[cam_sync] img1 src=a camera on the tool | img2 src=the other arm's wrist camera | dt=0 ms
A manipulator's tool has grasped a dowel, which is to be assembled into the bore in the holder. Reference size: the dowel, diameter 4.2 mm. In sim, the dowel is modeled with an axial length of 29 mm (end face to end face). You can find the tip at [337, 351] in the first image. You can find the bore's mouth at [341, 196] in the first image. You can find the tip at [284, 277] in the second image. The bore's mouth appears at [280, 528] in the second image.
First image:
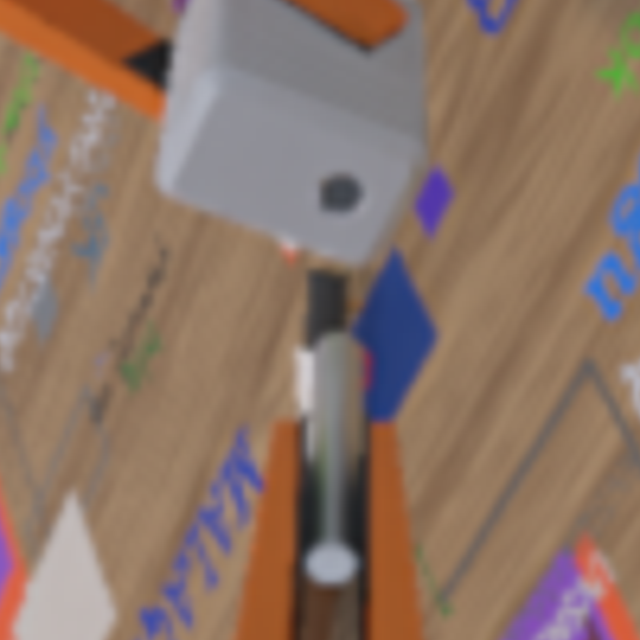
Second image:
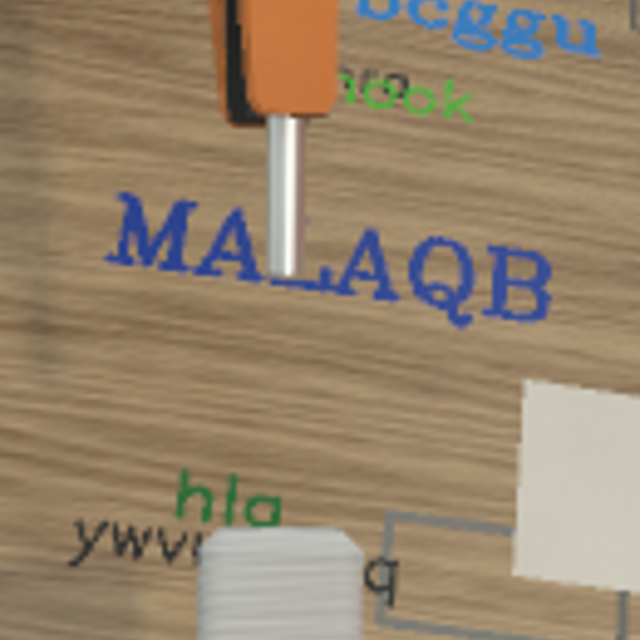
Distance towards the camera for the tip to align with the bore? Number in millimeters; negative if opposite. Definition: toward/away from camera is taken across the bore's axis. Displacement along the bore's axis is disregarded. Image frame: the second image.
0

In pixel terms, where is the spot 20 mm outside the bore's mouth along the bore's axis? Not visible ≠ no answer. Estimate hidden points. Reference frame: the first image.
[338, 312]

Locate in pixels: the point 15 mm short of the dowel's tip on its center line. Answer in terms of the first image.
[334, 455]

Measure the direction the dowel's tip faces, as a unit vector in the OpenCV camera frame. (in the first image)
[0.04, -0.59, 0.81]

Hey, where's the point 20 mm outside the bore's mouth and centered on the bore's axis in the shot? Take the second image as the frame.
[283, 335]

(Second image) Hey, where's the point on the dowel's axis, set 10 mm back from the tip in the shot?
[285, 183]

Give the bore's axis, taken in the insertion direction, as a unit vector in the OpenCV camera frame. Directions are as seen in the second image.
[-0.02, 1.00, 0.07]

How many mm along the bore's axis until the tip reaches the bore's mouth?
26 mm

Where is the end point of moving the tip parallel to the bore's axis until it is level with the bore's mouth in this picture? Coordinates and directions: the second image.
[280, 528]

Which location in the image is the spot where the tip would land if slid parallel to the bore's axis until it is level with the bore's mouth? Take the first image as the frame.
[341, 196]

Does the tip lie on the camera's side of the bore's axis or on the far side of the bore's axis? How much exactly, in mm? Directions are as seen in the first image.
0 mm
